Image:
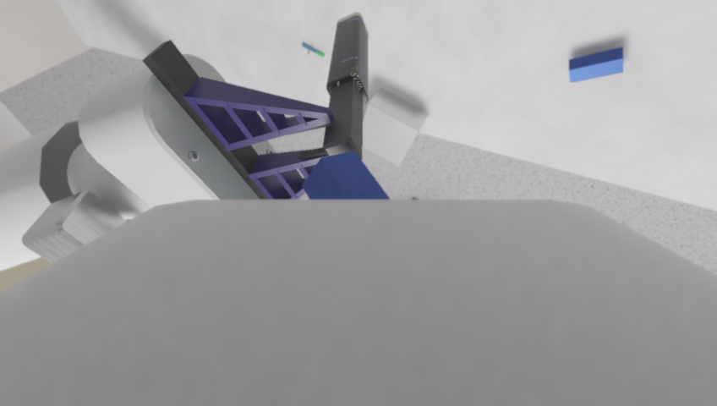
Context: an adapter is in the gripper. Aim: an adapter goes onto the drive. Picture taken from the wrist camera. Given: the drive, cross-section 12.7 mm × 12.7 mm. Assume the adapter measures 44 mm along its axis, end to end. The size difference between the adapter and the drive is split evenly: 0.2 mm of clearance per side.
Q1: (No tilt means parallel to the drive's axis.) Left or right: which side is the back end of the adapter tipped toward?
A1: Right
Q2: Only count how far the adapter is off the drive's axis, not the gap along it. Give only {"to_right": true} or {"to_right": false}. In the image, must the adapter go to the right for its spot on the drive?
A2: {"to_right": true}
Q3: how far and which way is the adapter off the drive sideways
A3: 2 mm left
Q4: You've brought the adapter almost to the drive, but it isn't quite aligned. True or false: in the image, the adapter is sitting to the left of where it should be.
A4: True
